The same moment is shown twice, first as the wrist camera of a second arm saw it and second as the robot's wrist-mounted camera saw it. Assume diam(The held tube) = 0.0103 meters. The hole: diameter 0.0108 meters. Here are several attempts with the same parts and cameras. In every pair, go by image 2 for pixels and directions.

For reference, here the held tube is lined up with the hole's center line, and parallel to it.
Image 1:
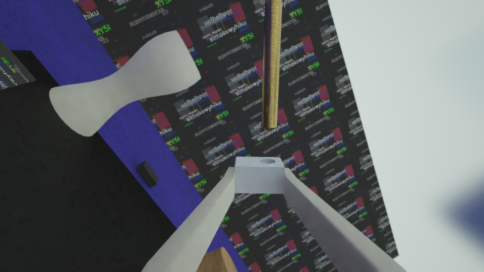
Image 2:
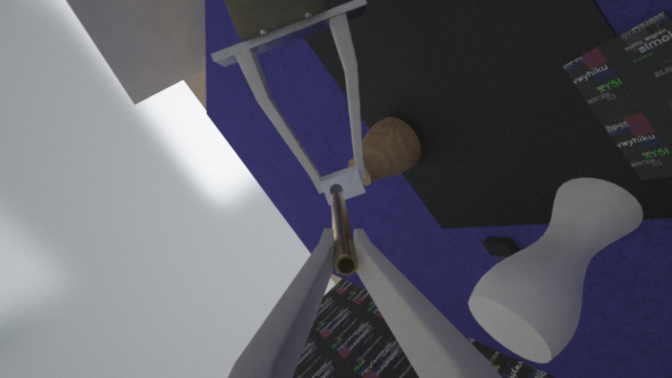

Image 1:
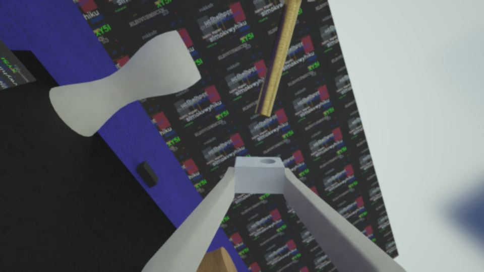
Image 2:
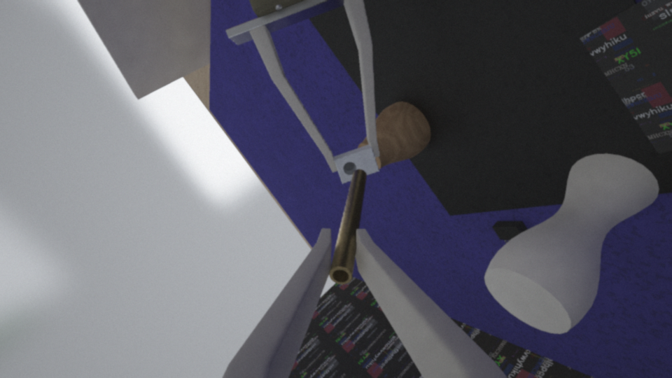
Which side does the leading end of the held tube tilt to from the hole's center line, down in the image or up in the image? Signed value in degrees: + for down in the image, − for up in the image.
-13
